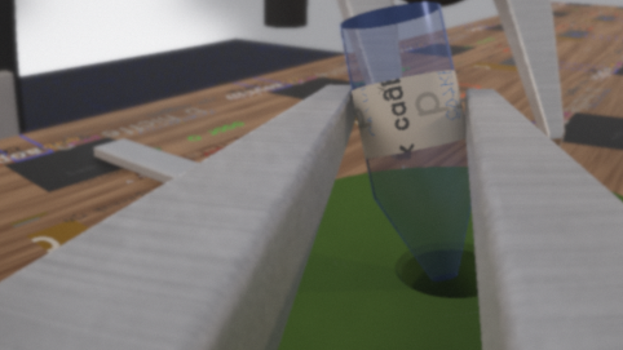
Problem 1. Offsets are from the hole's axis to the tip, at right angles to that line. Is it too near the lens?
Yes
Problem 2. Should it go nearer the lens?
No
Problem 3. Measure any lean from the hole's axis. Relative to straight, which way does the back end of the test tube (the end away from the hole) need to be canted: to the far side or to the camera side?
Camera side
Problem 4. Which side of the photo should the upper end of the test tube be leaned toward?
The right.
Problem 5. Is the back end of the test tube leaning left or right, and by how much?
Left, 14°
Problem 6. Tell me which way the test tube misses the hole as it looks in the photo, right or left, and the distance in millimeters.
Left, 2.0 millimeters
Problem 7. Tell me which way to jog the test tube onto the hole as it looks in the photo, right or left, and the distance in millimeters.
Right, 2.0 millimeters
